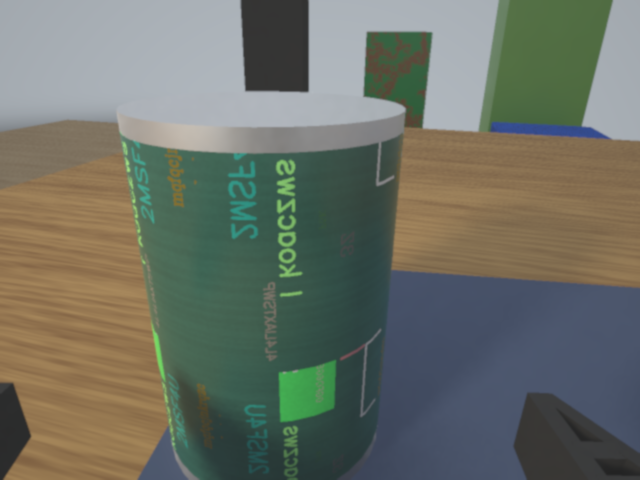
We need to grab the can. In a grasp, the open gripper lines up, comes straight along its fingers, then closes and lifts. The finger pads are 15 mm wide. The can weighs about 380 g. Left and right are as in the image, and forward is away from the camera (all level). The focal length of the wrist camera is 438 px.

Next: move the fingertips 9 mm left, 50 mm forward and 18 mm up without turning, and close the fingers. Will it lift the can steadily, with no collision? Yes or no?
Yes

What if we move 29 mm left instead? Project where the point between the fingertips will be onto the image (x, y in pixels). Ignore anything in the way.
(129, 413)
